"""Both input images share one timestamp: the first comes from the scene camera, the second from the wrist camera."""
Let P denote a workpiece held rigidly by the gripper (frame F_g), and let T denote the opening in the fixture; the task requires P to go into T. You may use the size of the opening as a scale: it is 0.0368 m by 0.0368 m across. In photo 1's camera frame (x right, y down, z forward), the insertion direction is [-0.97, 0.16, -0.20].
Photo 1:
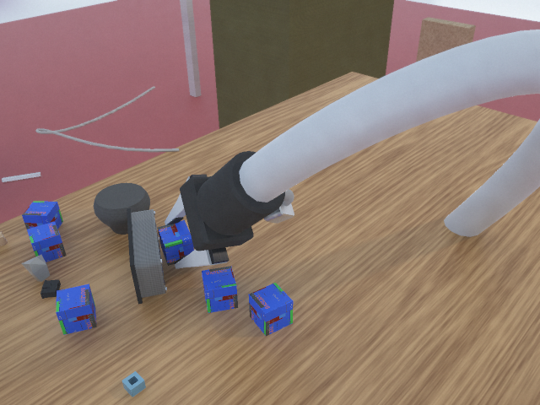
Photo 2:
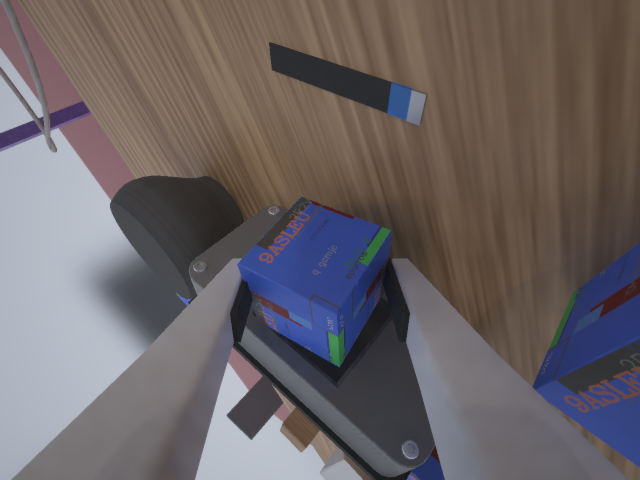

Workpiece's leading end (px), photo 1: [162, 246]
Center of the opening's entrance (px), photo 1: [159, 249]
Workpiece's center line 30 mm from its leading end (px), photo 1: [187, 239]
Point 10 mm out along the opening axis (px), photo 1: [168, 248]
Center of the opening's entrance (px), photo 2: [328, 309]
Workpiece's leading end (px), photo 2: [322, 306]
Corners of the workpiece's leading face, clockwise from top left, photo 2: [309, 257], [384, 291], [339, 367], [258, 321]
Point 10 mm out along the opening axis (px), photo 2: [331, 295]
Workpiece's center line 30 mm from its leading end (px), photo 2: [317, 252]
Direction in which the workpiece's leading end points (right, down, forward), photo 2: [0.06, 0.67, 0.74]
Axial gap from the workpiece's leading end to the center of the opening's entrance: 4 mm
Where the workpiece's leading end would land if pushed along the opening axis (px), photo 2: [321, 311]
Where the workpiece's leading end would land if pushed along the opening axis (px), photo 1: [159, 247]
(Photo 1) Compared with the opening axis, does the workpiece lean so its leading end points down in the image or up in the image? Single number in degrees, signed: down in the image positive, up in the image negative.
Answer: 6
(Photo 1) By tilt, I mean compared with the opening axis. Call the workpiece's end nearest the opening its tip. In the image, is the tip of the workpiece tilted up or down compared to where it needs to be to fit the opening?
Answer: down
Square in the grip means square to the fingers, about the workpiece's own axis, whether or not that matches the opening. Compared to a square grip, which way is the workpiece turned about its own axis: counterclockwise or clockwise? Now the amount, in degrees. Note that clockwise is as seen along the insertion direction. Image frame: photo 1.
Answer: Clockwise, 32°
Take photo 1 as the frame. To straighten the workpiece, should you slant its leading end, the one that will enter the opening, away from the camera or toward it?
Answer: away
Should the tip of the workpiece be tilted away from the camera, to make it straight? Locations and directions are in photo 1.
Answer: Yes
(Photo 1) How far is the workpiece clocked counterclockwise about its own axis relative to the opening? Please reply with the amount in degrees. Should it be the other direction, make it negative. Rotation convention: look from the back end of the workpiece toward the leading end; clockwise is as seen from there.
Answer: 8
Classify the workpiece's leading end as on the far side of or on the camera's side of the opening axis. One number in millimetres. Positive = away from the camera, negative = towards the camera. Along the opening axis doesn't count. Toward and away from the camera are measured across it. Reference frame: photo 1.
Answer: 0
